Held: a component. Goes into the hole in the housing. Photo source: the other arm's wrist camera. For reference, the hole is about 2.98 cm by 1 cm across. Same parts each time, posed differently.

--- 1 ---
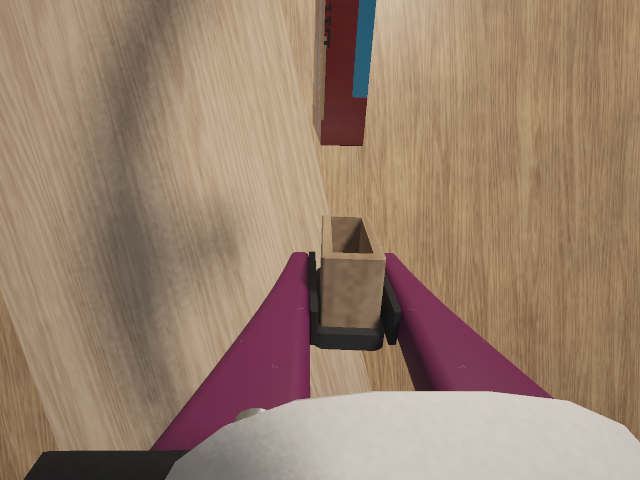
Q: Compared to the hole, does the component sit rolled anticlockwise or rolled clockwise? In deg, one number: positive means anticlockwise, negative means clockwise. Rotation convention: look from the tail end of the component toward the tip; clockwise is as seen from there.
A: 6
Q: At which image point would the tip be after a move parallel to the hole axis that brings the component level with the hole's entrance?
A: (329, 232)
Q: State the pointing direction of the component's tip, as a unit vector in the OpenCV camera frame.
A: [-0.03, 0.89, 0.46]

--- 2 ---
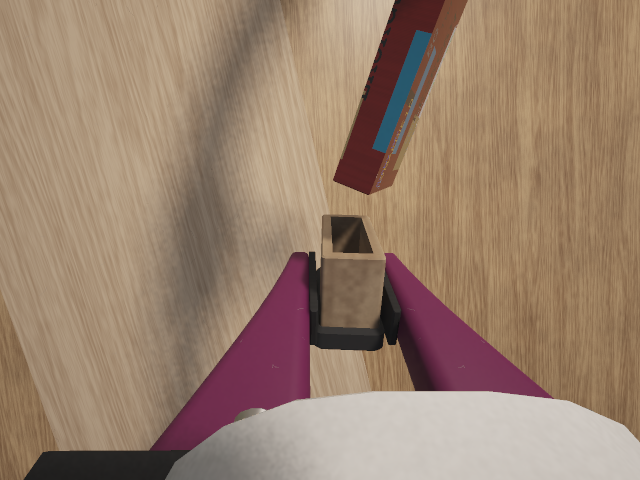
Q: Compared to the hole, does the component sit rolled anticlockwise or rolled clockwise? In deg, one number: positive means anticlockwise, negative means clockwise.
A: -22
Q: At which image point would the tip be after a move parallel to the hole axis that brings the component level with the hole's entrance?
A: (362, 233)
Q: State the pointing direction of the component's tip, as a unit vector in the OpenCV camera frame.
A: [-0.31, 0.89, 0.33]

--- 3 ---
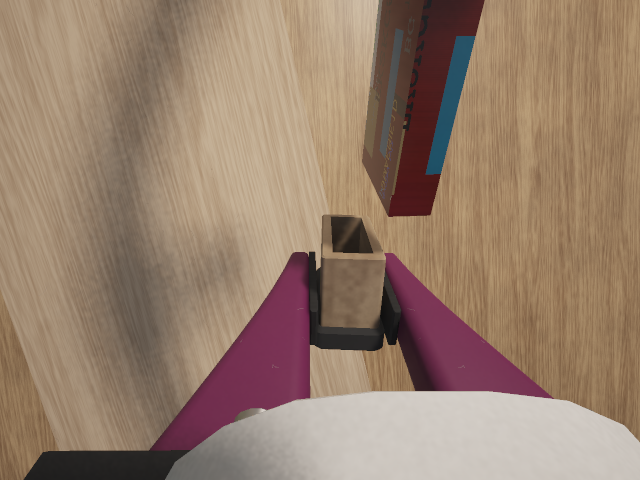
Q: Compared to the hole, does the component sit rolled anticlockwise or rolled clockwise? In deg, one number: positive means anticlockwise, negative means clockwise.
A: 6
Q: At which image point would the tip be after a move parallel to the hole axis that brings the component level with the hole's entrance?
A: (385, 242)
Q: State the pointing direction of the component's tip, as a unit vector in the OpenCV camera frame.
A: [-0.01, 0.81, 0.58]

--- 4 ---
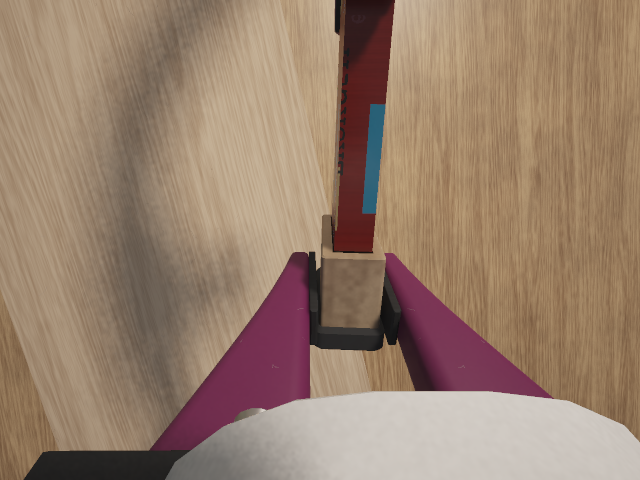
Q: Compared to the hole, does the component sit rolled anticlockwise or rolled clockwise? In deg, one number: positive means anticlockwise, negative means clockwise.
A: 0
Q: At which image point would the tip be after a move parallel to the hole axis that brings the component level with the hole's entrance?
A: (349, 232)
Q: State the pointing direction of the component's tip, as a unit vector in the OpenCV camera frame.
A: [-0.02, 0.94, 0.35]

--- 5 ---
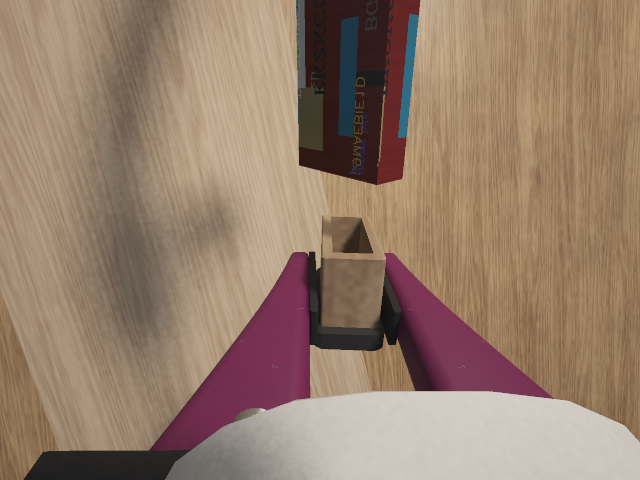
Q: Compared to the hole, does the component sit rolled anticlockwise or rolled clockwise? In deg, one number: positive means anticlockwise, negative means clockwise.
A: 41
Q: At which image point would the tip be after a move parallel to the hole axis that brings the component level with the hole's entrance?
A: (342, 233)
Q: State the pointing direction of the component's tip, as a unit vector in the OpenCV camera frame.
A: [0.00, 0.92, 0.39]

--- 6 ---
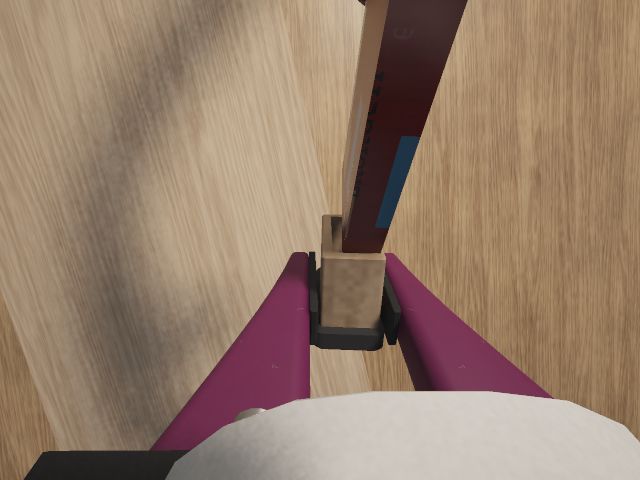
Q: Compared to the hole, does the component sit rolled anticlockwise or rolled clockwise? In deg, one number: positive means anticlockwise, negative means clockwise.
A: 0
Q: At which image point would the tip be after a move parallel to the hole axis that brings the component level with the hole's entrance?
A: (357, 235)
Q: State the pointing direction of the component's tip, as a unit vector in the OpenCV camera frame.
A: [-0.04, 0.61, 0.79]

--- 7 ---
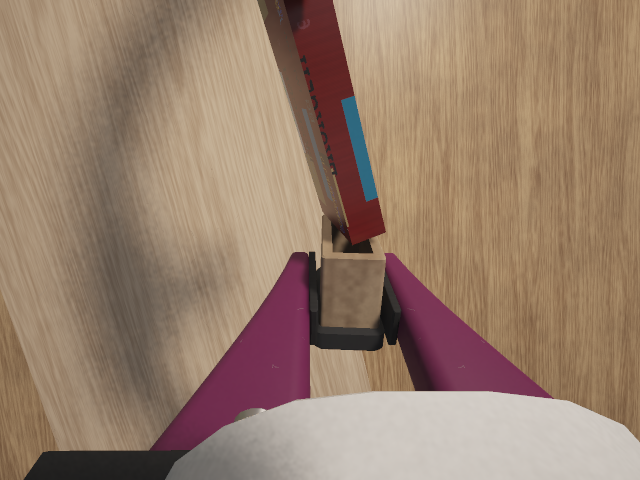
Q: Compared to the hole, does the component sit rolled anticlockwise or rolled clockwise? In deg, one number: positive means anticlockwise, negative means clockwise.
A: 15
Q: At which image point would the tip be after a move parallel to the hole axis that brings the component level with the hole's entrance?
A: (349, 228)
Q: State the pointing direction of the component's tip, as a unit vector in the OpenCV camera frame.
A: [0.29, 0.87, 0.41]

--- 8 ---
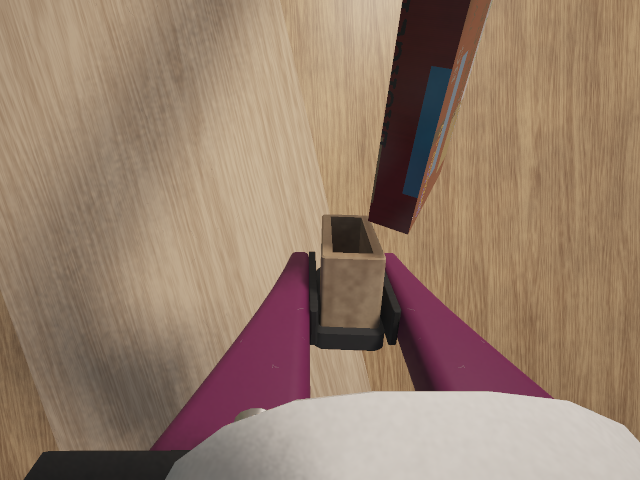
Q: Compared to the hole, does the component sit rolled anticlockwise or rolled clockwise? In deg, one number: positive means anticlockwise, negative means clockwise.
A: -27
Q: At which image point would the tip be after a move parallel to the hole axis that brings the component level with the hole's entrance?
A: (401, 243)
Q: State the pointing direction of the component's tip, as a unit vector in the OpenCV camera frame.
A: [-0.01, 0.74, 0.67]
